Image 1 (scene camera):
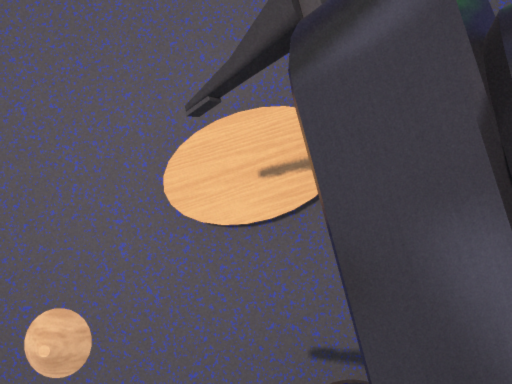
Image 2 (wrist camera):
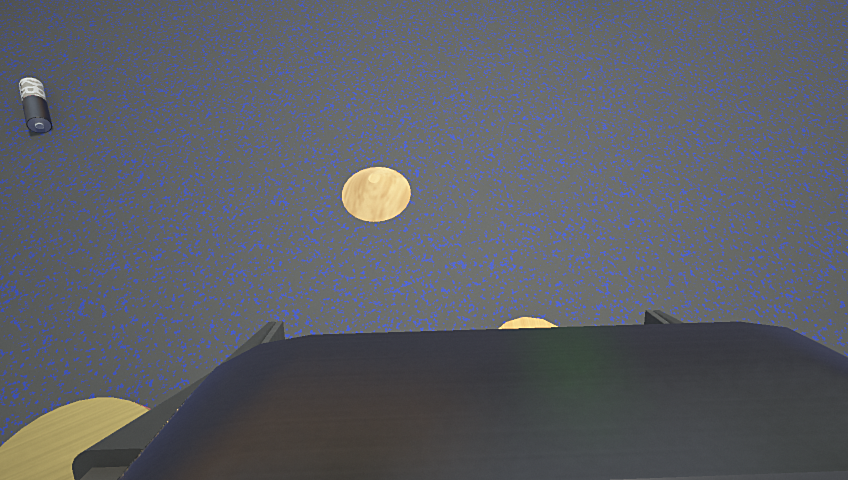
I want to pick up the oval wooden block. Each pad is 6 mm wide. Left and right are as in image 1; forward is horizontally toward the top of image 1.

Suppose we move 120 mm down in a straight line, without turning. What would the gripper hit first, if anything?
The oval wooden block
